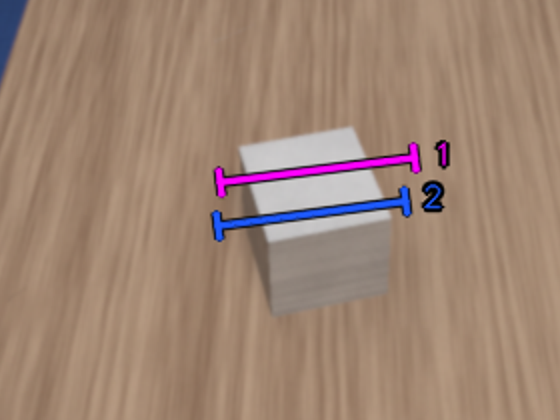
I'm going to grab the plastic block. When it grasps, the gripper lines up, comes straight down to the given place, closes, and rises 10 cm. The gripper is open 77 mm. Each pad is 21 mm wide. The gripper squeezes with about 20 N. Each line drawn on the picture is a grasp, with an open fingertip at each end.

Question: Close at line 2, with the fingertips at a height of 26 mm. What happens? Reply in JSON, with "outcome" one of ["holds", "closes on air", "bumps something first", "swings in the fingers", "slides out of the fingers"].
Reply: {"outcome": "holds"}
